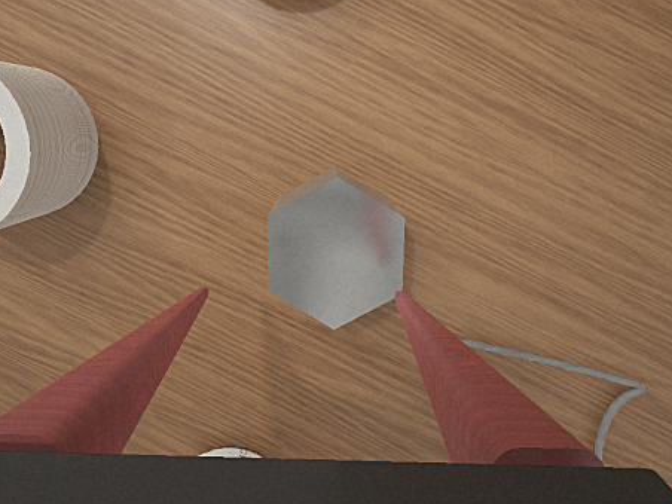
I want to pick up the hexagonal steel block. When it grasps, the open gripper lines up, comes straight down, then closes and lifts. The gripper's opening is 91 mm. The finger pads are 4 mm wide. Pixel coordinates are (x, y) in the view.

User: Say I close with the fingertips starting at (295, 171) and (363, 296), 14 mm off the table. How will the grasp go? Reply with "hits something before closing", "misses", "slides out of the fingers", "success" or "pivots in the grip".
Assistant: success
